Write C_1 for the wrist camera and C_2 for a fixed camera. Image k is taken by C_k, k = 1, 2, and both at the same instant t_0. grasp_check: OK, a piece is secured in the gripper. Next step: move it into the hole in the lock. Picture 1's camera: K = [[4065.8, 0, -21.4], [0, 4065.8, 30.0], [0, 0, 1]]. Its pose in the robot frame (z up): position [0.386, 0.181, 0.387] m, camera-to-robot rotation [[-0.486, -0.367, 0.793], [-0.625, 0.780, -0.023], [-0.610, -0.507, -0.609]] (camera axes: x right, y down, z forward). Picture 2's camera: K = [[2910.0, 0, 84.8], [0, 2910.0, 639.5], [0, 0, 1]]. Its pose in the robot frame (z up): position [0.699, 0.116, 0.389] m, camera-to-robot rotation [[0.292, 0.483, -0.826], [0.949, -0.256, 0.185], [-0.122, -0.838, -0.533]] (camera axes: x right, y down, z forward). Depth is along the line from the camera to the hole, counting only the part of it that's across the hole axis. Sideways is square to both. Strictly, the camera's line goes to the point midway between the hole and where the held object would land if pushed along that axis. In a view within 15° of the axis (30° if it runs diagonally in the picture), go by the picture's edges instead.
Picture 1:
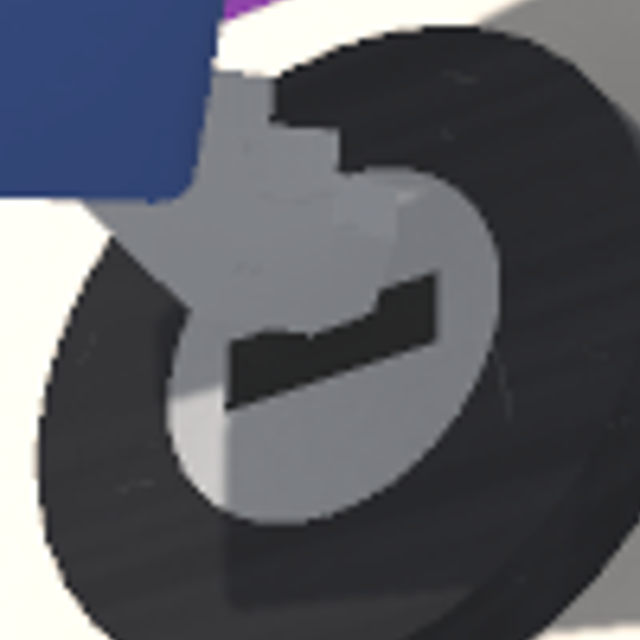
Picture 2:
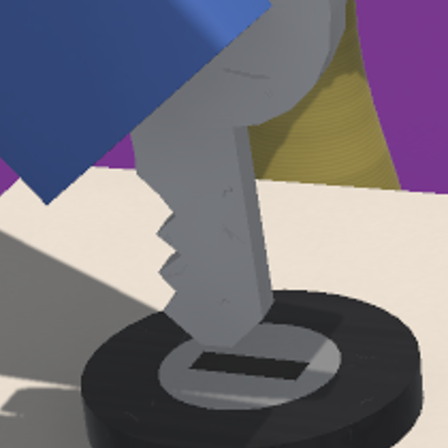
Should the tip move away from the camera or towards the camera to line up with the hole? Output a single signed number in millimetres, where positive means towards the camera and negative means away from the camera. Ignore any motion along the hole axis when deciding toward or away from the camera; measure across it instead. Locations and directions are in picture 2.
1
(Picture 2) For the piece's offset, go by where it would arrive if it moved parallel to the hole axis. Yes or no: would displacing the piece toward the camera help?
Yes
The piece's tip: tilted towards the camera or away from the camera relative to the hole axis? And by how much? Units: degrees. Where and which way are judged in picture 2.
5° away
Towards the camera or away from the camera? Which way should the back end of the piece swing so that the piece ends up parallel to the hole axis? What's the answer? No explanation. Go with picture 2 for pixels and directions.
Away
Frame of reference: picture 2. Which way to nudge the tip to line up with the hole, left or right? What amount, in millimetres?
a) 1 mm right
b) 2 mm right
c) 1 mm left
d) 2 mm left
b
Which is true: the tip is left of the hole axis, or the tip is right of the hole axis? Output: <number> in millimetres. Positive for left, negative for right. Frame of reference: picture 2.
2
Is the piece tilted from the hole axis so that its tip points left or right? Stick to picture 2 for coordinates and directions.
Right
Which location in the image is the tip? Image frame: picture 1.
[343, 296]
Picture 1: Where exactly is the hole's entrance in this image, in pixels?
[330, 342]
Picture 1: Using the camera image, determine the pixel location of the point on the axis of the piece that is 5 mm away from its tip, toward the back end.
[267, 220]
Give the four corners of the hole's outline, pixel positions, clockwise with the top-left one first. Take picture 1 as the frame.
[227, 342], [438, 269], [438, 342], [225, 414]
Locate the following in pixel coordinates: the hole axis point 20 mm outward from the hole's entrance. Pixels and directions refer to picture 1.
[8, 77]
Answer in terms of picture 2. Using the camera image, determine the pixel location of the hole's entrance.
[249, 365]
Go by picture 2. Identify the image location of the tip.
[222, 337]
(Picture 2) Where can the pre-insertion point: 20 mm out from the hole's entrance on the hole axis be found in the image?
[225, 138]
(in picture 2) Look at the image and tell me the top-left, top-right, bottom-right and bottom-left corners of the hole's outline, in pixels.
[203, 351], [310, 362], [296, 381], [188, 369]
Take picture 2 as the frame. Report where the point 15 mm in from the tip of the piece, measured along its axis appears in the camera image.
[195, 176]
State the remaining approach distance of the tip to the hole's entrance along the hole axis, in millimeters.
2 mm
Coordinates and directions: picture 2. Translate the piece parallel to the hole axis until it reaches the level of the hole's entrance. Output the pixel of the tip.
[225, 363]
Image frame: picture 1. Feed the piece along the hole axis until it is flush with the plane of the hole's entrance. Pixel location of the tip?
[378, 326]
